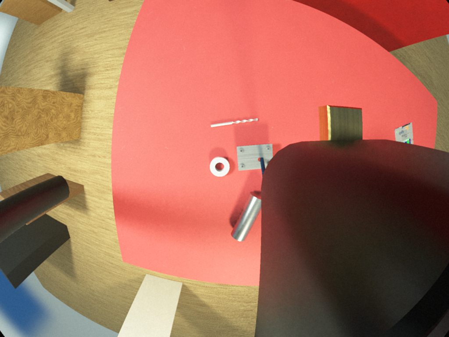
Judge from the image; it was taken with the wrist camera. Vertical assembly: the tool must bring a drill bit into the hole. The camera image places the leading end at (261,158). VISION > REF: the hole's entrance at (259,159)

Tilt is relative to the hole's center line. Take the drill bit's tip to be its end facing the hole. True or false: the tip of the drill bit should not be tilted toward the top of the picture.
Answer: True
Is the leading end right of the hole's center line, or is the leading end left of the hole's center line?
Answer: Right
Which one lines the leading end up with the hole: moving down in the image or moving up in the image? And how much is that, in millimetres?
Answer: Down, 1.0 mm
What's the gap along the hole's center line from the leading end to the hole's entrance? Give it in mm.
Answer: Hard to tell at this size: probably 0 to 21 mm. A closer look would settle it.
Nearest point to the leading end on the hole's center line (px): (259,159)
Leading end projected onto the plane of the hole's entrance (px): (261,158)
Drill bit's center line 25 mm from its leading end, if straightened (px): (266,162)
